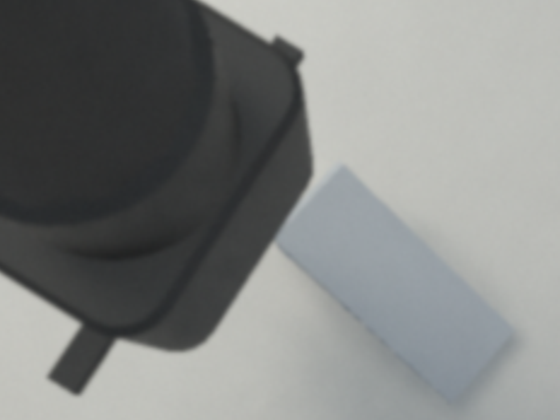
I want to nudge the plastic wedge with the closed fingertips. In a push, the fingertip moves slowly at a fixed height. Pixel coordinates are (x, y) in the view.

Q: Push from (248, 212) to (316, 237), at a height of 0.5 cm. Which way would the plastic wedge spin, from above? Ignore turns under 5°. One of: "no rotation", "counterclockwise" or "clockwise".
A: no rotation
